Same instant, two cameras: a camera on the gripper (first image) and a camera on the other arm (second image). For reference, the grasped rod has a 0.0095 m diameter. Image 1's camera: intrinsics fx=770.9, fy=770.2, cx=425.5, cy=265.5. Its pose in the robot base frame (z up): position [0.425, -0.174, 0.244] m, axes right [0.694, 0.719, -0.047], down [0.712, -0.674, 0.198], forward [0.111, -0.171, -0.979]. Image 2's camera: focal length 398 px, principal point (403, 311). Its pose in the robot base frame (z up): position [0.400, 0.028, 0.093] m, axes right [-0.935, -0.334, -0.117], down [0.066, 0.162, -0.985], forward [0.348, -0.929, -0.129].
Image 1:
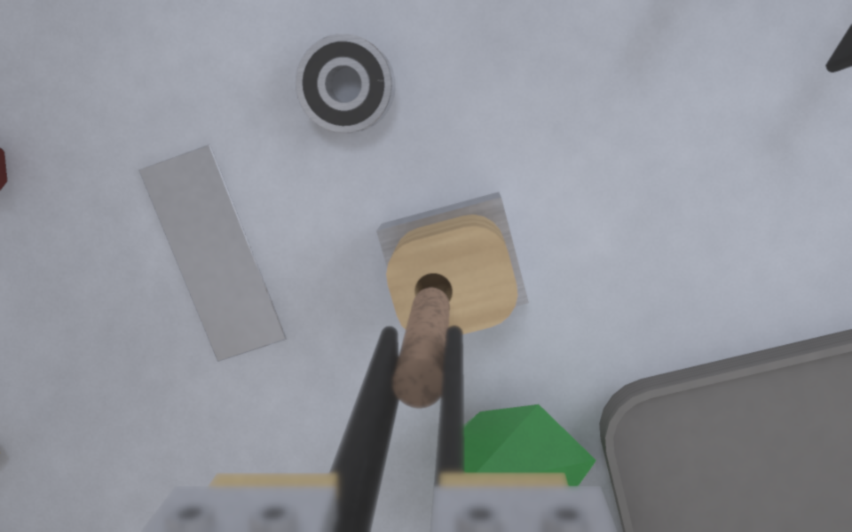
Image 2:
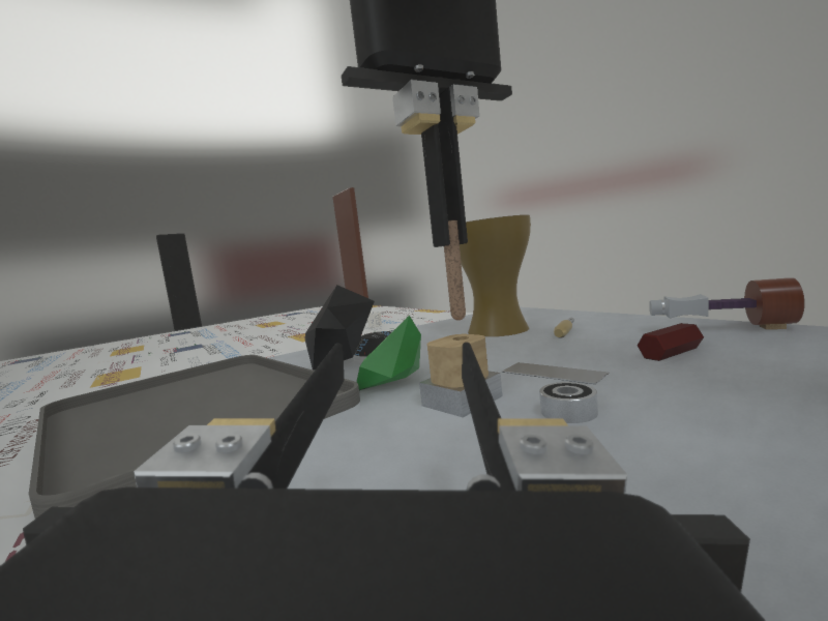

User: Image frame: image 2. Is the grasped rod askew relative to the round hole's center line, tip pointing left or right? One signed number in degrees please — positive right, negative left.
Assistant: 0
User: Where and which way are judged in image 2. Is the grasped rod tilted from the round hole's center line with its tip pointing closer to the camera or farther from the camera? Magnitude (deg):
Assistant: 0°
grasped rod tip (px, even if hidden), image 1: (431, 301)
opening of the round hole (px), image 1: (433, 291)
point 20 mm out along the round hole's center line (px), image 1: (430, 310)
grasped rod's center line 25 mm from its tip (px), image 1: (427, 328)
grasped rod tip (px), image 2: (459, 320)
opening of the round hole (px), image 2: (460, 338)
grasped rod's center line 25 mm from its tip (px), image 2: (454, 280)
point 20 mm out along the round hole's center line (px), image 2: (457, 306)
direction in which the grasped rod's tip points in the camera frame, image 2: [0.12, 0.98, 0.13]
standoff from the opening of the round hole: 11.6 mm
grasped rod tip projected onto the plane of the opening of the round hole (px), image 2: (460, 338)
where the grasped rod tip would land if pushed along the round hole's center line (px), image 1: (433, 291)
